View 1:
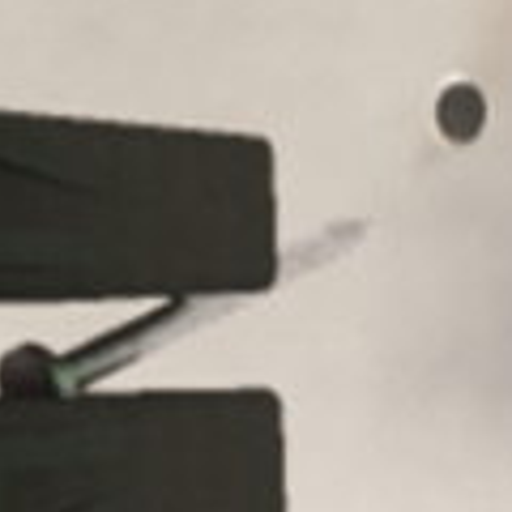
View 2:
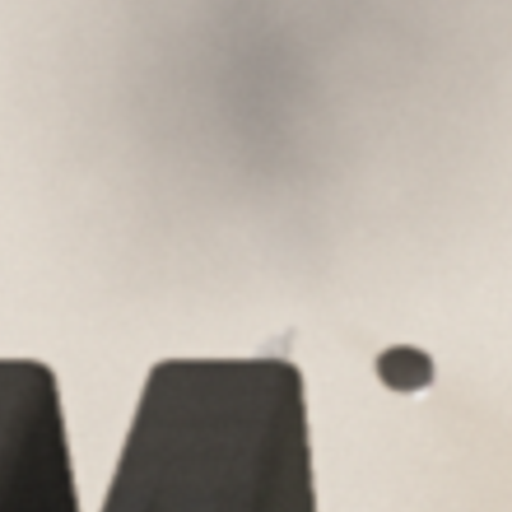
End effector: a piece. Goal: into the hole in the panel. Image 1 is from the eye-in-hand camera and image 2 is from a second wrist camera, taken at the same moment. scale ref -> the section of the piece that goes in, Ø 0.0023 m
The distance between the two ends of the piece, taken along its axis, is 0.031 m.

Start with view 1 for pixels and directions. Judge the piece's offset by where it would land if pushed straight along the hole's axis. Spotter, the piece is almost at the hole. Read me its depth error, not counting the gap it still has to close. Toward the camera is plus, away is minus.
-4.5 mm
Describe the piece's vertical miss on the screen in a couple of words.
Too far down
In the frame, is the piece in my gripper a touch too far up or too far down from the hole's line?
down
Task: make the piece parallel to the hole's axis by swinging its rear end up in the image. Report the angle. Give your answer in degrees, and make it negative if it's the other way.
19
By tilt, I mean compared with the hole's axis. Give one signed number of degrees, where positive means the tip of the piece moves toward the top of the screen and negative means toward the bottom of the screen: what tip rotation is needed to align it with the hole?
-19
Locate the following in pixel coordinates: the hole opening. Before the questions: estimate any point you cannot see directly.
(456, 111)
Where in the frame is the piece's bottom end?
(375, 219)
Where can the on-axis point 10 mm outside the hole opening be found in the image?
(359, 98)
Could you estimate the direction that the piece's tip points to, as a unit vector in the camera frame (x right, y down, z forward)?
[0.49, -0.34, 0.81]
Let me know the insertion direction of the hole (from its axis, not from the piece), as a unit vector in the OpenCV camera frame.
[0.51, -0.01, 0.86]
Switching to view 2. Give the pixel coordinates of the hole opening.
(405, 372)
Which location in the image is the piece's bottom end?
(296, 325)
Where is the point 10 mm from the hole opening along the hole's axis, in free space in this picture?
(389, 467)
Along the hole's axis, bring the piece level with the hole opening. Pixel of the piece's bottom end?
(301, 308)
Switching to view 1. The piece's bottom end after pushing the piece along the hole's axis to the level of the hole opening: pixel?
(394, 220)
